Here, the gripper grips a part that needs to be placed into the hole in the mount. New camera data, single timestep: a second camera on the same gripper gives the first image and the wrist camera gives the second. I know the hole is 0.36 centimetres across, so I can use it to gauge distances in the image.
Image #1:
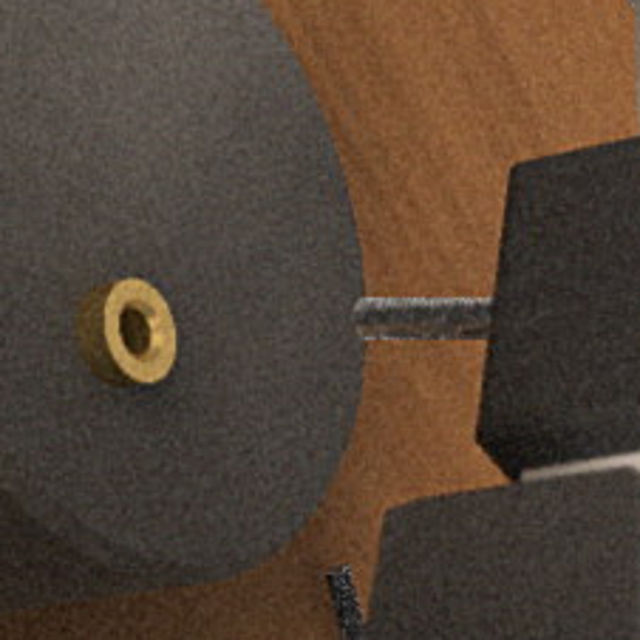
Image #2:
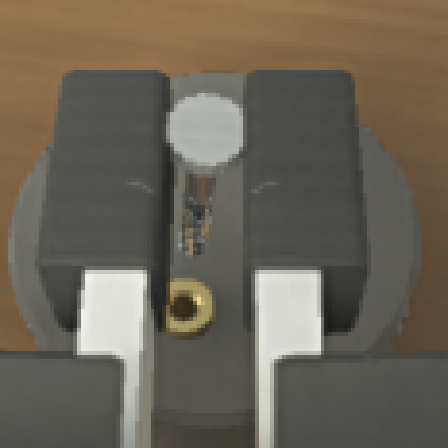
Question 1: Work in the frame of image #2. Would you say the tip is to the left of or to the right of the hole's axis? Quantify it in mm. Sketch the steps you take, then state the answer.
Tip at (192, 244), hole at (183, 305)
Gap along the axis ≈ 16.9 mm
Pushed straight in, it lands at (199, 313)
Its miss has a component of 14.6 px to the right
Scale that way ≈ 7.9 px/mm
Offset = 14.6 / 7.9 = 1.8 mm
Final answer: right, 1.8 mm
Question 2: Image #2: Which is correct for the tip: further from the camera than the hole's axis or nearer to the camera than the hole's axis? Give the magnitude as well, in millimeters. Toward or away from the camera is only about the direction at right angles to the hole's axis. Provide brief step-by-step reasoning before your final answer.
Image #2: tip at (192, 244), hole at (183, 305)
Image #1: tip at (362, 318), hole at (141, 330)
Let g be the gap along the axis, d the offset away from image #2's camera, and s the offset to the right in image #2
s ≈ 1.8 mm
In image #2 it looks 6.6 mm out along the axis: 0.46 g + 0.89 d - 0.01 s = 6.6
In image #1 it looks 13.9 mm out along the axis: 0.8 g + 0.35 d + 0.49 s = 13.9
Solving: g = 16.8 mm, d = -1.3 mm
Final answer: nearer, 1.3 mm
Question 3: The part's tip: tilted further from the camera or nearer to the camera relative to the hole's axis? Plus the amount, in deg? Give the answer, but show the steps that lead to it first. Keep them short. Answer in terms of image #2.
If it were straight, the part would be seen about 31° from end-on
It's seen about 22° from end-on
Its tail end leans 31 - 22 = 9° nearer to the camera, so its tip points further from the camera
Final answer: further, 9°
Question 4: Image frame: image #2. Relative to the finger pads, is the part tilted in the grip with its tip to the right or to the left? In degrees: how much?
left, 6°
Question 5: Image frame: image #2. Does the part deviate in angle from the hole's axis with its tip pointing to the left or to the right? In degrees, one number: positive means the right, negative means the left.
-4
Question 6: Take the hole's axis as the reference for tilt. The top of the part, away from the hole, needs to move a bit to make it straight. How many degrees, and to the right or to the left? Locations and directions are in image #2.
4° to the left
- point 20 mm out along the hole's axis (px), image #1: (390, 280)
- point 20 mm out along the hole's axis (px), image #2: (173, 221)
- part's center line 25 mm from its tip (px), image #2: (206, 137)
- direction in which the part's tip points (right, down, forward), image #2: [-0.10, 0.45, 0.89]
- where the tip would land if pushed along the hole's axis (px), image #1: (154, 358)
